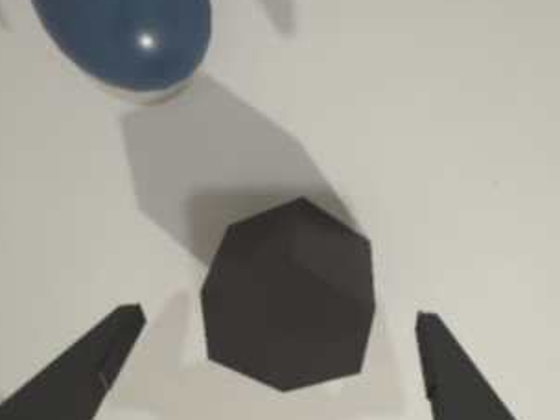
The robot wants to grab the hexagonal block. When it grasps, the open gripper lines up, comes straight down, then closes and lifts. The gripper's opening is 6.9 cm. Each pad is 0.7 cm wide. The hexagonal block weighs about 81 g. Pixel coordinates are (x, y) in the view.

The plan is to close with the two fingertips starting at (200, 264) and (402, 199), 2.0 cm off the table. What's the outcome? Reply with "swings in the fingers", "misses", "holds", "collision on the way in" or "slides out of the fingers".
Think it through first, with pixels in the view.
Way in: clear.
The fingers overlap it by 1.7 cm from their tips.
They meet a corner or a slope.
That's too steep for friction to hold.
Answer: slides out of the fingers
